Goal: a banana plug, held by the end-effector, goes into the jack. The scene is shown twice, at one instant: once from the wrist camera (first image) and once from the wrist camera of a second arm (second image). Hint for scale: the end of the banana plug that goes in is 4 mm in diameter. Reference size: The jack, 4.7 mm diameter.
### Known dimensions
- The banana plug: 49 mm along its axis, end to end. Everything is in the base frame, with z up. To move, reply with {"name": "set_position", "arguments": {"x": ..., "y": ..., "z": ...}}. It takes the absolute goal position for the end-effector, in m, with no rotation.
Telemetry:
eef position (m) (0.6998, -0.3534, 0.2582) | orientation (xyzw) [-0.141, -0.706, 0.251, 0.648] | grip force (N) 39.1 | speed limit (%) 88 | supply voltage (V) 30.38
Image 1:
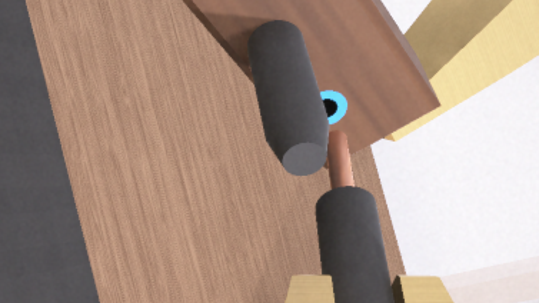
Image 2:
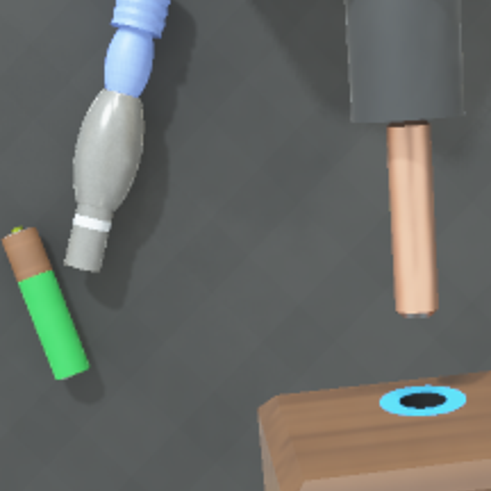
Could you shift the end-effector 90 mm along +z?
{"name": "set_position", "arguments": {"x": 0.6998, "y": -0.3534, "z": 0.3482}}
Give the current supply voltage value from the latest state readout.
30.38 V
